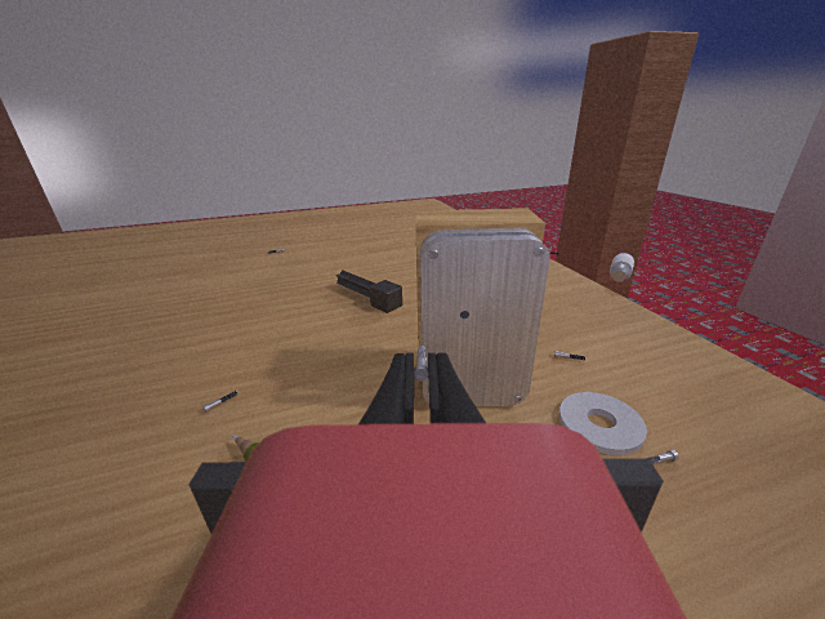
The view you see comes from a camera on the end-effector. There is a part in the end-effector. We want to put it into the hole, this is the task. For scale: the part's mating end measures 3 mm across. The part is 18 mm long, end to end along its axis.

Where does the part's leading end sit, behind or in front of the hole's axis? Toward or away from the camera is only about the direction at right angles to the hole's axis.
In front
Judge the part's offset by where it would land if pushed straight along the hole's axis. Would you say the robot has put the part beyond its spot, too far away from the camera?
No
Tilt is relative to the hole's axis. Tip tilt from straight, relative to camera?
10° away from the camera.
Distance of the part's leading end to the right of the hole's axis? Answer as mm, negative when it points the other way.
-18.8
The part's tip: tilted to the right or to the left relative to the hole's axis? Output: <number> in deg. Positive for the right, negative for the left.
1
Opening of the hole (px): (464,314)
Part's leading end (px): (421,349)
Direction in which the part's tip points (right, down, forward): [0.04, -0.32, 0.95]
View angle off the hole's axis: 30 deg
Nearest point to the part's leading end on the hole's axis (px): (479,374)
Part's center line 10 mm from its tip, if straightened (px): (422,367)
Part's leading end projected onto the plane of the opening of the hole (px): (419,294)
